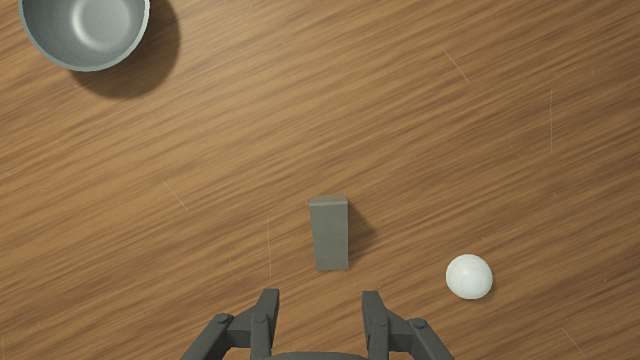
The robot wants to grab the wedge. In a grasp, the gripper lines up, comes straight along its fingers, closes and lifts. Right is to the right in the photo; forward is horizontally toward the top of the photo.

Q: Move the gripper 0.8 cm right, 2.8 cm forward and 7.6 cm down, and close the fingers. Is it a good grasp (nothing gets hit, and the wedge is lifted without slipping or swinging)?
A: Yes
